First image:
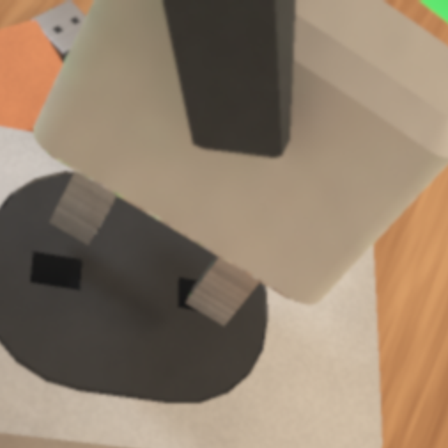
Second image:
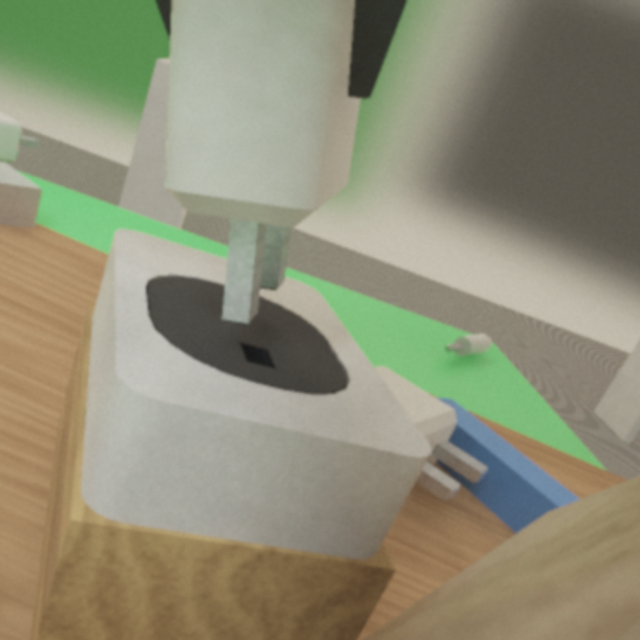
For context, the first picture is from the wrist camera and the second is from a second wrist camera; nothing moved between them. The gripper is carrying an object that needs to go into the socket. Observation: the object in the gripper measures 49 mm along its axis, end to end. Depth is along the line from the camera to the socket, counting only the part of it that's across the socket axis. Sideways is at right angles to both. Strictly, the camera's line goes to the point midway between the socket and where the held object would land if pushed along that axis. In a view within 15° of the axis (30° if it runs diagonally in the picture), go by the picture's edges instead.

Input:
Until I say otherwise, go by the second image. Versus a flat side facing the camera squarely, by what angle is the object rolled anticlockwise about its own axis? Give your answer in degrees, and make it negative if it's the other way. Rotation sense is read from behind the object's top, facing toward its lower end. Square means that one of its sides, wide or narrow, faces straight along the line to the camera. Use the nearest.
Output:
-12

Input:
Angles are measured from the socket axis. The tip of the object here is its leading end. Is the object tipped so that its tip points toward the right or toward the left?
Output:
Its tip points toward the right.

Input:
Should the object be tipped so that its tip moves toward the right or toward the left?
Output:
Its tip should move toward the left.

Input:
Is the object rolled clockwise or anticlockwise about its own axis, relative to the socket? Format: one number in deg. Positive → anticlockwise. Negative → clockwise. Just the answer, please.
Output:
-24
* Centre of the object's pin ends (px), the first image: (140, 267)
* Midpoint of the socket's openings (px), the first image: (130, 283)
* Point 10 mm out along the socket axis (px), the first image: (153, 252)
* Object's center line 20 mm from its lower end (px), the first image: (203, 171)
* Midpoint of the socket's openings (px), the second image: (246, 328)
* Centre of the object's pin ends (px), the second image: (256, 301)
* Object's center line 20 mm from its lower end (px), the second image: (269, 177)
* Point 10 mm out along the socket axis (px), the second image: (266, 274)
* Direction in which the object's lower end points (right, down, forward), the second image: [-0.11, 0.90, 0.42]
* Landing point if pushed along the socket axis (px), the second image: (246, 328)
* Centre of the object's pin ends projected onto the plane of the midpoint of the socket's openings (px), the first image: (129, 282)
